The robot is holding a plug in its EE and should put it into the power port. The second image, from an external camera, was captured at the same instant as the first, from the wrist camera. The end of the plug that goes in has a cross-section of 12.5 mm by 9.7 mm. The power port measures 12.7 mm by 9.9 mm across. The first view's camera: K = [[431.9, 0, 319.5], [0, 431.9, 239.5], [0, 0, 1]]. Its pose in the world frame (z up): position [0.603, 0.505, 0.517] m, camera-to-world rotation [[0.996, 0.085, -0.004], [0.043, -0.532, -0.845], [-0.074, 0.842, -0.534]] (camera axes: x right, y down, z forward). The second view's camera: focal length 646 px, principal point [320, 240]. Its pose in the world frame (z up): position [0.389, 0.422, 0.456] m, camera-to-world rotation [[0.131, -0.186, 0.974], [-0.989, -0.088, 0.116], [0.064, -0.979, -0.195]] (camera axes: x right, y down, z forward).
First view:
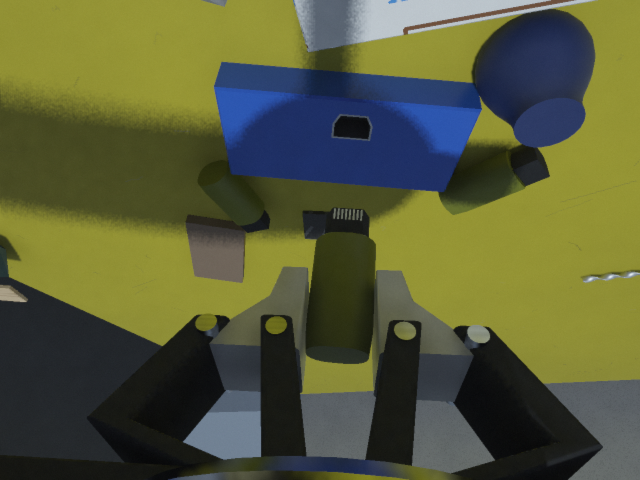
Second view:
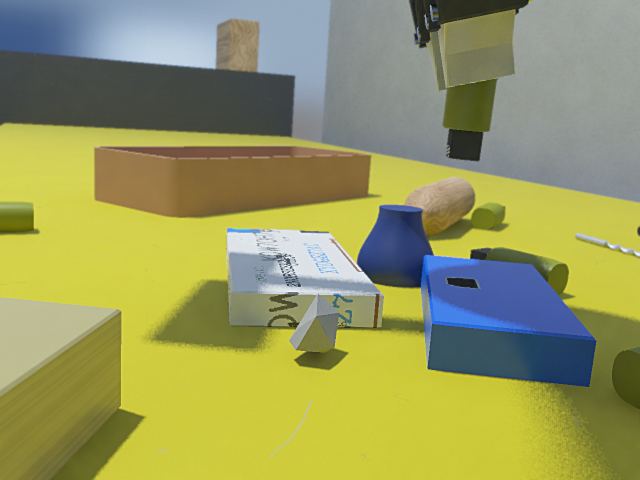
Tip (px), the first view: [348, 217]
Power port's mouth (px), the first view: [352, 127]
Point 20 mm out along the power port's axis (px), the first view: [350, 170]
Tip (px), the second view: [461, 158]
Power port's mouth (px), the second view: [462, 282]
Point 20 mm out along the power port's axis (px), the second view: [468, 225]
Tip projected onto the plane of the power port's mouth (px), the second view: [448, 281]
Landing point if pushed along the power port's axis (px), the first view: [352, 117]
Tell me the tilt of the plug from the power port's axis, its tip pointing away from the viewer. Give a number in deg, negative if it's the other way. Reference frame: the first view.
-1
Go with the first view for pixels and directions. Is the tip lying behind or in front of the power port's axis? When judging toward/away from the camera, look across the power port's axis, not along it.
In front
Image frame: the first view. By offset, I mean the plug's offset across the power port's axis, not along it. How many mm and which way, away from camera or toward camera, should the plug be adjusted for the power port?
4.6 mm away from the camera.
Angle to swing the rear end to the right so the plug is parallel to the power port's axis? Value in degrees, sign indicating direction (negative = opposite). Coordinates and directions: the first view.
1
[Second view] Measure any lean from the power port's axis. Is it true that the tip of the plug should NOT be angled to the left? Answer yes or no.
yes
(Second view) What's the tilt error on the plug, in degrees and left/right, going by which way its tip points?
2° left
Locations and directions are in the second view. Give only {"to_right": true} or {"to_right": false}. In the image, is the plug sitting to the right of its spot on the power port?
{"to_right": false}
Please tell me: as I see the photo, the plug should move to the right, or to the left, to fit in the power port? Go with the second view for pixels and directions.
To the right
